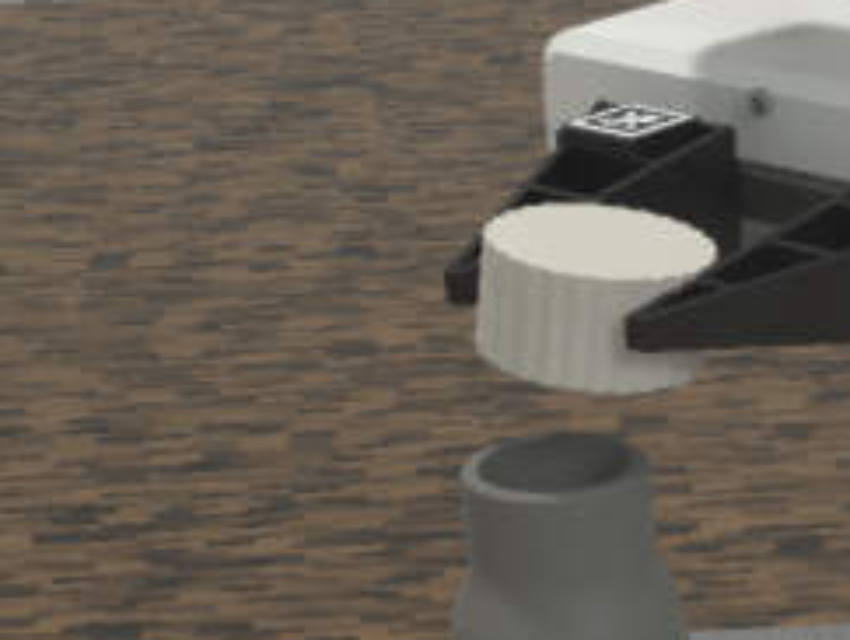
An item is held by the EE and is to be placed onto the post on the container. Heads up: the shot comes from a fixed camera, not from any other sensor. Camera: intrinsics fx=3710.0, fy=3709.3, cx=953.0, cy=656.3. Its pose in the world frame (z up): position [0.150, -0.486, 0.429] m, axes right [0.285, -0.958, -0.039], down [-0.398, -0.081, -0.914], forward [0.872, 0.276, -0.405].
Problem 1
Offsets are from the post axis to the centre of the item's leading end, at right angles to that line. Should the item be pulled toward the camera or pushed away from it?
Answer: pulled
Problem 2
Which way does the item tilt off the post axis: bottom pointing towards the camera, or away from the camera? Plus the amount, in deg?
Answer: Away, 1°
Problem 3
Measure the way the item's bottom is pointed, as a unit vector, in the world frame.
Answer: [-0.04, 0.15, -0.99]
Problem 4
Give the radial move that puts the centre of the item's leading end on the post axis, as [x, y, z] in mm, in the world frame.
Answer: [-5.9, 5.3, 0.0]
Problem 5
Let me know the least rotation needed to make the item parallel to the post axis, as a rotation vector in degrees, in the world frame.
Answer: [-9, -2, 0]
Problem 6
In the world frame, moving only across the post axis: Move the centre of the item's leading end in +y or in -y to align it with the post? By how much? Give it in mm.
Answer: +y, 5.3 mm
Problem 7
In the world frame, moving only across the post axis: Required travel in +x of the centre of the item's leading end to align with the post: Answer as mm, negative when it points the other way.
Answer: -5.9
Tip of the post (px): (554, 464)
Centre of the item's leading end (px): (591, 351)
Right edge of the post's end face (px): (645, 456)
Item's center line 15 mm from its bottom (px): (599, 260)
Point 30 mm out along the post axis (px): (538, 281)
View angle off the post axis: 69°
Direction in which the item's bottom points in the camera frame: [-0.12, 0.91, 0.41]
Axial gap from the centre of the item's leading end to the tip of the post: 16.9 mm
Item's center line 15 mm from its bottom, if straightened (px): (584, 259)
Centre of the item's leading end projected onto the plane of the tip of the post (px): (600, 453)
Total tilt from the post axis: 9°
